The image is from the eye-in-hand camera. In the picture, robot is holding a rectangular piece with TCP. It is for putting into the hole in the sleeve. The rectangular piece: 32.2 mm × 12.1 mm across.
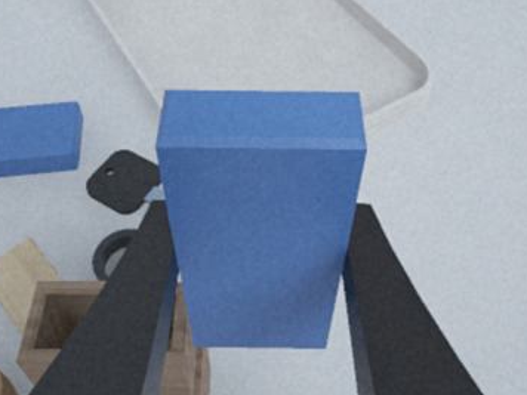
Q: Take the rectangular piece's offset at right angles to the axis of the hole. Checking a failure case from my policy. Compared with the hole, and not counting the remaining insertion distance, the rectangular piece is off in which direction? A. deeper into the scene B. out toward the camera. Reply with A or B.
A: B

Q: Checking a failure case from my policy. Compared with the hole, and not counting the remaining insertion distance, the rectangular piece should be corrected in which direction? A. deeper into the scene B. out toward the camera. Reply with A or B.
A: A

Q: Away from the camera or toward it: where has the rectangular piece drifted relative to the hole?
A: Toward it

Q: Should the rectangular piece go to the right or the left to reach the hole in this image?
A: The left

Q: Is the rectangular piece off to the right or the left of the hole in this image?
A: The right

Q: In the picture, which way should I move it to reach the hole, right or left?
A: left
